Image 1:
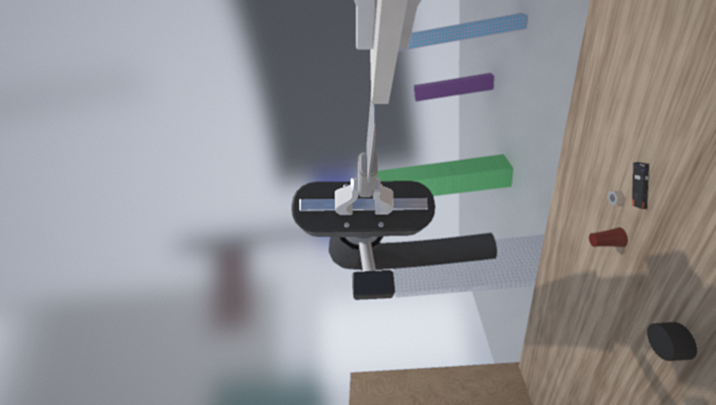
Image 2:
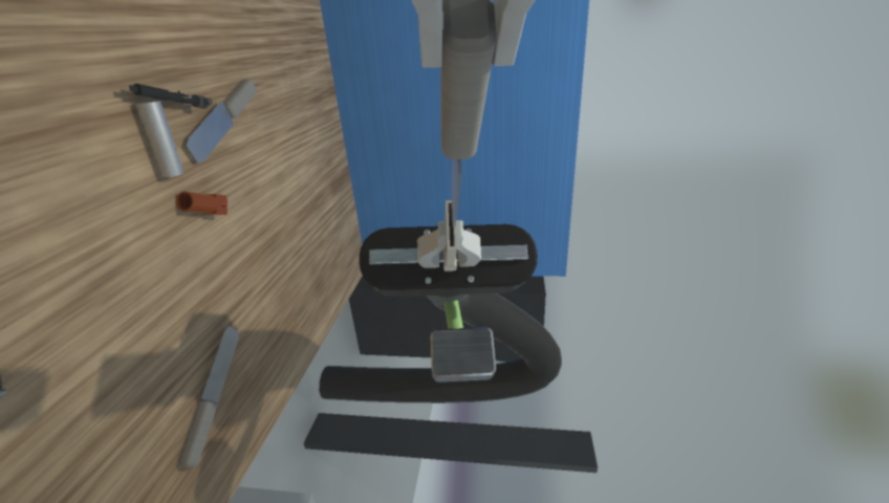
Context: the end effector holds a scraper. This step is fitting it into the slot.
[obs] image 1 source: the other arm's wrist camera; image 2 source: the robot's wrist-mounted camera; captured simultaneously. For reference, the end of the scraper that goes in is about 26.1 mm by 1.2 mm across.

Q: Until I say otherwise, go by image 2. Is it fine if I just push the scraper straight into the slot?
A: Yes. It's lined up and straight, so slide it straight in.
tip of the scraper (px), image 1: (374, 105)
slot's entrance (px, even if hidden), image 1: (378, 64)
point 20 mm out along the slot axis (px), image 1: (375, 94)
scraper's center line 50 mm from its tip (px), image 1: (369, 149)
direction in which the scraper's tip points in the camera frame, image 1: [0.01, -0.23, -0.97]
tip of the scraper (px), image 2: (452, 208)
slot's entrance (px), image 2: (451, 224)
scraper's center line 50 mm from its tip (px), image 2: (456, 168)
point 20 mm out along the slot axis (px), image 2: (452, 213)
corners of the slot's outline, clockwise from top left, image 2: (448, 202), (452, 202), (454, 246), (449, 246)
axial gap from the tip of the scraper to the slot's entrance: 28.2 mm
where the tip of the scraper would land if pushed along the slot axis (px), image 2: (451, 224)
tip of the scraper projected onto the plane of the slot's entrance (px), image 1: (378, 64)
